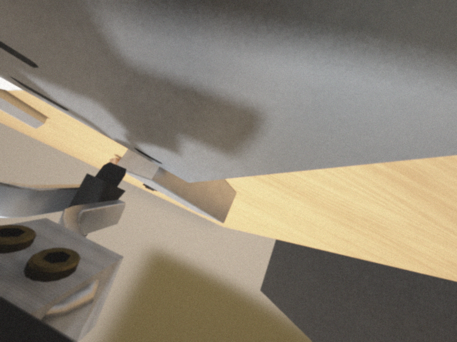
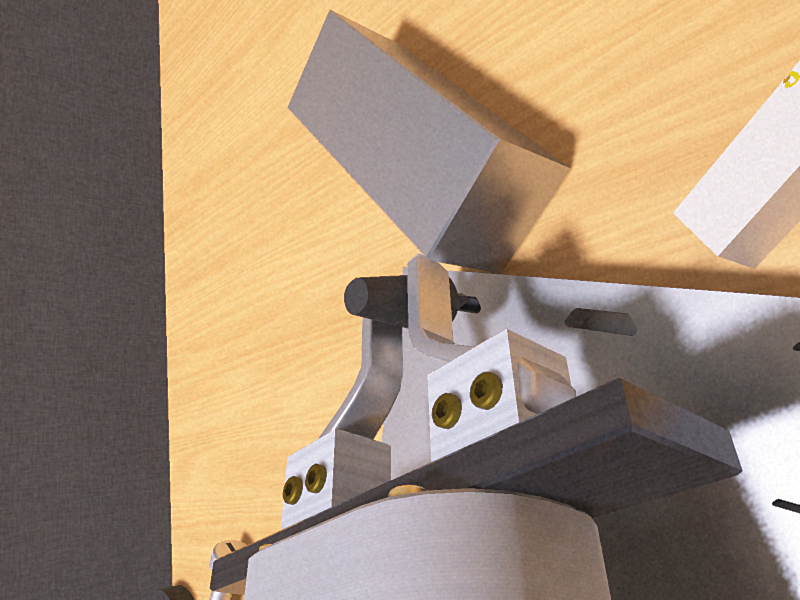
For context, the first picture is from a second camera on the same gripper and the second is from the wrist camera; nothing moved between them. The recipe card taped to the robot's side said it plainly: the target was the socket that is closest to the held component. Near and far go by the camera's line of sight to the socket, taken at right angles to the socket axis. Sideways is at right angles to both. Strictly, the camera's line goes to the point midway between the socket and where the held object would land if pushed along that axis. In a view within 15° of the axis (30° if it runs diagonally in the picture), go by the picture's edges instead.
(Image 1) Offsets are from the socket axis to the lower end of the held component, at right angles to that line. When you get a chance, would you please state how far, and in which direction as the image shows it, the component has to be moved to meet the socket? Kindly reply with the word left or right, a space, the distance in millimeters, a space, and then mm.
right 7 mm
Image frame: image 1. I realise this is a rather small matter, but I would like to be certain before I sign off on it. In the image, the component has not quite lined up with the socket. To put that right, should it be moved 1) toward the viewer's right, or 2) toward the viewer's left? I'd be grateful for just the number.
1
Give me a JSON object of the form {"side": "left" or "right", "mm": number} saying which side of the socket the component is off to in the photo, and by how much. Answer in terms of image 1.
{"side": "left", "mm": 7}
